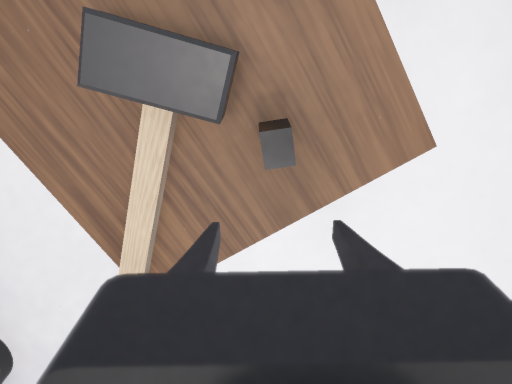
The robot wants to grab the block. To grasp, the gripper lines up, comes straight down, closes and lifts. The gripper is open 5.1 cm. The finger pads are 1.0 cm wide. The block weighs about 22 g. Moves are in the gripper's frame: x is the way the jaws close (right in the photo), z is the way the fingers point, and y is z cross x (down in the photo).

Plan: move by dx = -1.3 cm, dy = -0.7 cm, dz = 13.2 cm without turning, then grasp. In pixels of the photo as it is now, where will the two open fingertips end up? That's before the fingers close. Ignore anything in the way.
(219, 144) and (282, 142)

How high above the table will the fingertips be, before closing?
0.5 cm

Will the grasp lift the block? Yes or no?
No

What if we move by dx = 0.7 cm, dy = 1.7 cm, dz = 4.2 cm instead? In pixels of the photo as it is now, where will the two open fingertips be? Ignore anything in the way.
(240, 221) and (327, 220)

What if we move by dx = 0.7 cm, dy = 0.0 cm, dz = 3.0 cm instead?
(238, 203) and (333, 201)

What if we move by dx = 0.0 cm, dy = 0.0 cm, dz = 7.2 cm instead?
(230, 177) and (309, 175)

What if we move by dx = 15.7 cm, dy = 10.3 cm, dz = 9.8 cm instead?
(425, 279) and (487, 278)

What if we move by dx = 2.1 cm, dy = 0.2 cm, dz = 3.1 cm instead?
(264, 205) and (358, 204)

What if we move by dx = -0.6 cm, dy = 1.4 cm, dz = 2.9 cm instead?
(216, 228) and (309, 226)

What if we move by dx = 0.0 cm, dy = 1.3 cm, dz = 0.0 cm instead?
(221, 255) and (330, 253)

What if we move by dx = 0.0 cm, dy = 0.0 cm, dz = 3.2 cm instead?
(225, 202) and (320, 200)
